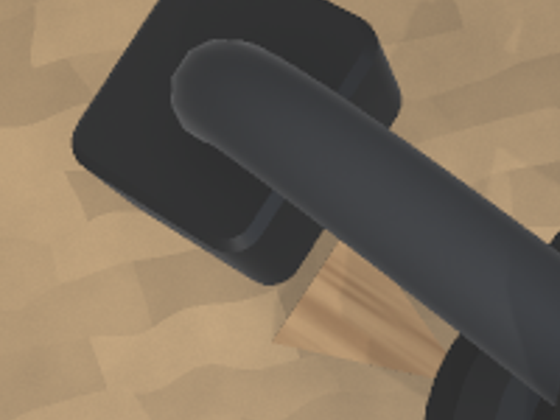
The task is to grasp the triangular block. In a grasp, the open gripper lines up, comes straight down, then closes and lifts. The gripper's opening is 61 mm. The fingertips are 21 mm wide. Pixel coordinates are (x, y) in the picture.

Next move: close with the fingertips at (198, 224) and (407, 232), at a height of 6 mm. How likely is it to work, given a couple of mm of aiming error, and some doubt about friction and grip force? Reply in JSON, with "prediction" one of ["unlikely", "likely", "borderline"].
{"prediction": "borderline"}
